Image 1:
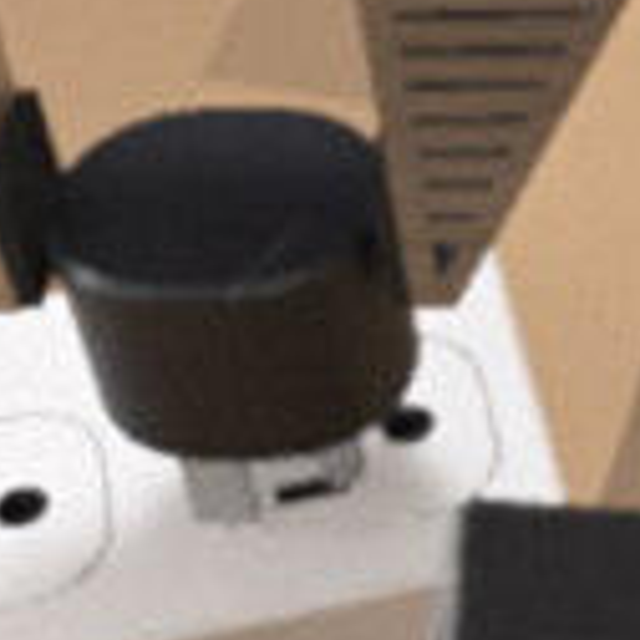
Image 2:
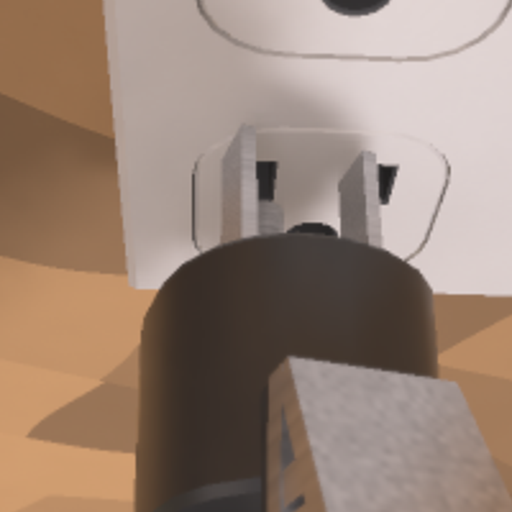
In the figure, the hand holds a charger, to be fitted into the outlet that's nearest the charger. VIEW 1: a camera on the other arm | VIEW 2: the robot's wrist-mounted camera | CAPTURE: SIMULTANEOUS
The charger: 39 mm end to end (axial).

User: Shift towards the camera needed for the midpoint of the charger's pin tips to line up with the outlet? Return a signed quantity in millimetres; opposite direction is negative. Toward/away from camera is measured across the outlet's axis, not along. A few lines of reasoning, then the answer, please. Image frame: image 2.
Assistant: Image 2: tip at (280, 180), outlet at (316, 209)
Image 1: tip at (288, 473), outlet at (352, 435)
Let g be the gap along the axis, d the offset away from image 2's camera, and s the offset to the right in image 2
s ≈ -3.7 mm
In image 2 it looks -3.2 mm out along the axis: 0.84 g + 0.54 d + 0.01 s = -3.2
In image 1 it looks -7.2 mm across the axis (right is positive): 0.99 d - 0.11 s = -7.2
Solving: g = 1.2 mm, d = -7.7 mm
Final answer: -7.7
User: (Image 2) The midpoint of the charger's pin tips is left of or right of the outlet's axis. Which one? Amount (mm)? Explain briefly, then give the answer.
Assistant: Tip at (280, 180), outlet at (316, 209)
Gap along the axis ≈ 1.2 mm
Pushed straight in, it lands at (280, 171)
Its miss has a component of 34.0 px left
Scale that way ≈ 9.31 px/mm
Offset = 34.0 / 9.31 = 3.7 mm
Final answer: left, 3.7 mm
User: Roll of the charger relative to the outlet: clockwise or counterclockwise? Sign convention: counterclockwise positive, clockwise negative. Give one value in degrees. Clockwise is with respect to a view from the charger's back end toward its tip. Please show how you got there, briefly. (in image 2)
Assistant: Across its tip, its midline runs from (215, 167) to (343, 192)
Matched to the outlet, that would run from (212, 178) to (348, 182)
So it's rolled about 16° clockwise
Final answer: -16
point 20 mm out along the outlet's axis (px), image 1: (323, 299)
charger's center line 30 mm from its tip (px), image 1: (235, 264)
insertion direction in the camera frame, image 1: [0.03, 0.71, 0.70]
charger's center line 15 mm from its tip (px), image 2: (283, 306)
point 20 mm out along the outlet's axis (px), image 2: (324, 372)
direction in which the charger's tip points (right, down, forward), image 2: [0.00, -0.95, 0.33]
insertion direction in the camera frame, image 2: [-0.01, -0.95, 0.32]
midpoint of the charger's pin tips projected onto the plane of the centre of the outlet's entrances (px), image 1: (290, 480)
